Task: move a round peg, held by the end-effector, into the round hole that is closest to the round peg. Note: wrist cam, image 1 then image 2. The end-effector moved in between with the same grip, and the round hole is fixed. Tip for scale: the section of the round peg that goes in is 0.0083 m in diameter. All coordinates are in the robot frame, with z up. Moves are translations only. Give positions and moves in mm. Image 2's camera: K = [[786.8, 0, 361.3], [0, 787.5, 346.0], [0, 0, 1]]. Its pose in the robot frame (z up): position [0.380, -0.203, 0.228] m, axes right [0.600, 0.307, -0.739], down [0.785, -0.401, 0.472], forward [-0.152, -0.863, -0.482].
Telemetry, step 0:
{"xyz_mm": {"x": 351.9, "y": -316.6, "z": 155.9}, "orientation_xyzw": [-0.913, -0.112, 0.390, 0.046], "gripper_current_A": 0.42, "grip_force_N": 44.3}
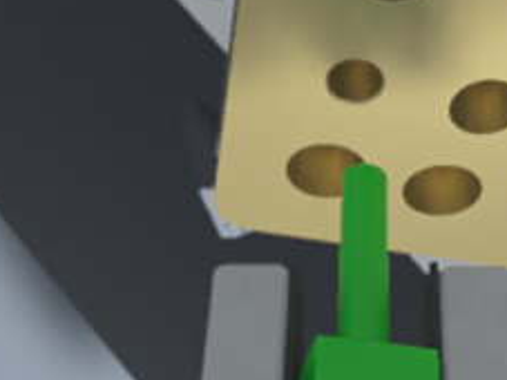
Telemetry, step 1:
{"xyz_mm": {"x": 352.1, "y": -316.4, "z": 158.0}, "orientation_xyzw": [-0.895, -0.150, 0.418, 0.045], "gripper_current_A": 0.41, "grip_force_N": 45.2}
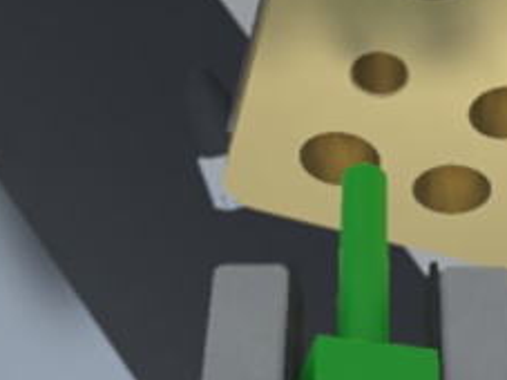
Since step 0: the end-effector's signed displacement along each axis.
{"x": 0.2, "y": 0.2, "z": 2.1}

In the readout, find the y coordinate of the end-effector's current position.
-316.4 mm
